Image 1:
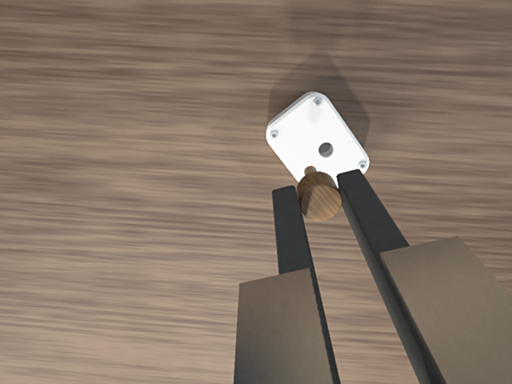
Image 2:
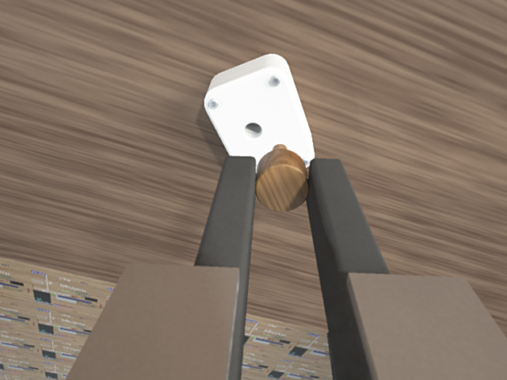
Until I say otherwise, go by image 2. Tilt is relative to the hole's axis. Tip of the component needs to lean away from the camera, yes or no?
No
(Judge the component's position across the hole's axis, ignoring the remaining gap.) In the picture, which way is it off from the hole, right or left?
right
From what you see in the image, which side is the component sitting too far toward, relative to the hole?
The right
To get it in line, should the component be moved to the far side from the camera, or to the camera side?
To the far side from the camera, 3.5 mm.
